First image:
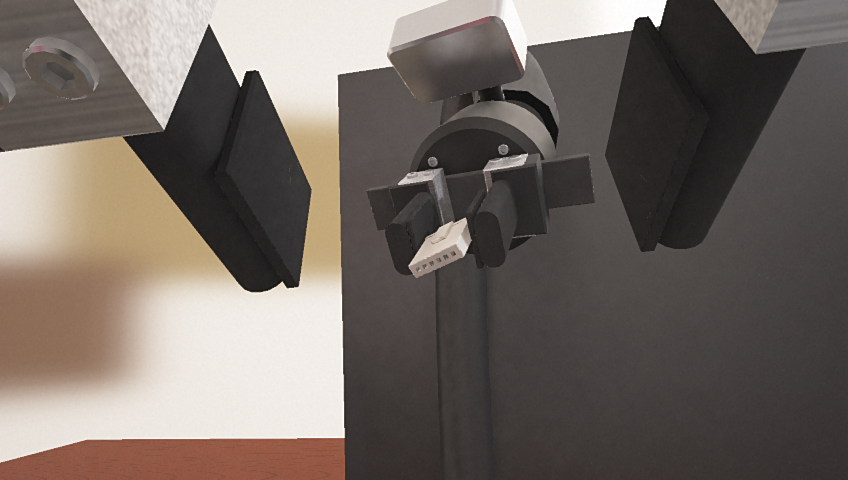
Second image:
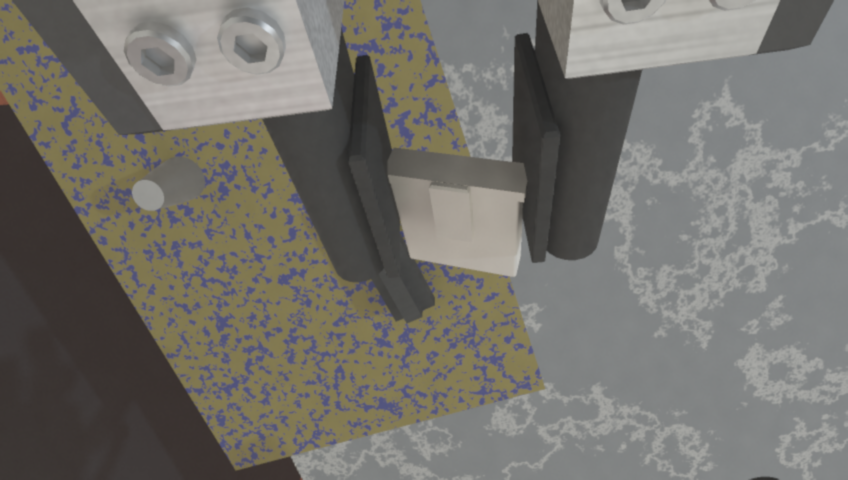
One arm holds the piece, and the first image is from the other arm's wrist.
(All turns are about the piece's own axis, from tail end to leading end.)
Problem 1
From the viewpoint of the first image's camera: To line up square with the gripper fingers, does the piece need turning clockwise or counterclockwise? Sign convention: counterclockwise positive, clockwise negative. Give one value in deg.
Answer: -19.0
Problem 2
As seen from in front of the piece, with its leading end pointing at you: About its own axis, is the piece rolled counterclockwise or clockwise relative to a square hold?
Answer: counterclockwise
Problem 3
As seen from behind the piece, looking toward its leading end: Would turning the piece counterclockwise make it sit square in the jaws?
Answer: yes
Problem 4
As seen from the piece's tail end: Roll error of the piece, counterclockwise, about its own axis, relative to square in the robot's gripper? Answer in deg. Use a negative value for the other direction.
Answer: -19.0
